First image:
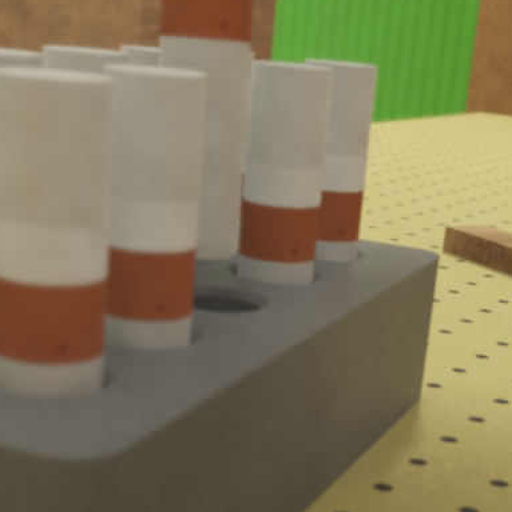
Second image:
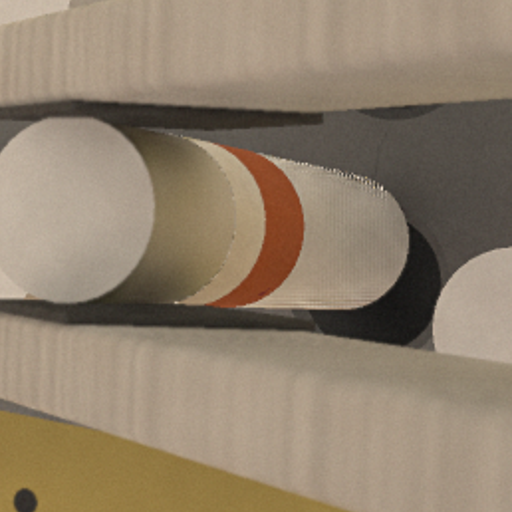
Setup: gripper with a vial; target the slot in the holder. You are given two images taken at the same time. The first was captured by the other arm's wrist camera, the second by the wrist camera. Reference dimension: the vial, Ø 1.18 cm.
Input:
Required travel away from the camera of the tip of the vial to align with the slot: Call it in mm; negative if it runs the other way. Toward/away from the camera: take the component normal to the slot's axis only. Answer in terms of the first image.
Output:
-1.1
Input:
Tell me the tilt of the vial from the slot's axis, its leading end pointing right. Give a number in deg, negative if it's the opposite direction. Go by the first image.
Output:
0.8
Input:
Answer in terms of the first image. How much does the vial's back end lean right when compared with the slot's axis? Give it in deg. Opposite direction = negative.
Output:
-0.8
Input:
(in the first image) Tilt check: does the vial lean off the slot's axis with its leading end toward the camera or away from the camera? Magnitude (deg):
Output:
2.9° toward
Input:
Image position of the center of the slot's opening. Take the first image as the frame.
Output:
[216, 298]
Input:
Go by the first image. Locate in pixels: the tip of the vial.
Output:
[194, 253]
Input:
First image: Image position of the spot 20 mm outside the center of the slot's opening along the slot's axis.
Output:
[226, 154]
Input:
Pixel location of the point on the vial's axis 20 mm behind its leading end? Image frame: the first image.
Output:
[201, 104]
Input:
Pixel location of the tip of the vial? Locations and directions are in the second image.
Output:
[343, 241]
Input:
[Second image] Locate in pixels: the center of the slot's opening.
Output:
[366, 282]
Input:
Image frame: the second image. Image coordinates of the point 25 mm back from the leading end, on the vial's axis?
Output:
[242, 229]
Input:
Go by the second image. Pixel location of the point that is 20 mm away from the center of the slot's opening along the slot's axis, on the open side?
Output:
[281, 284]
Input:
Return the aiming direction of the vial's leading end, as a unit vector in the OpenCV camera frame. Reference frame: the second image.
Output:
[0.51, 0.07, 0.85]
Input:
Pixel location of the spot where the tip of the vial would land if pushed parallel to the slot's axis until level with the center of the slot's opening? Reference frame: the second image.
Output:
[367, 241]
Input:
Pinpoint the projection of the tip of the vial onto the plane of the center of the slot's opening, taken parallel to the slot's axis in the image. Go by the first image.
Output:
[192, 295]
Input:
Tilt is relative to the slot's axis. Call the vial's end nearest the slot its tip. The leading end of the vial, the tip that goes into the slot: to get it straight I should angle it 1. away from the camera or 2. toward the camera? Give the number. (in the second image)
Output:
2
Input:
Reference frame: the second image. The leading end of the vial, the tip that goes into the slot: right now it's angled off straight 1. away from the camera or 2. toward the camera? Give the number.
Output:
1
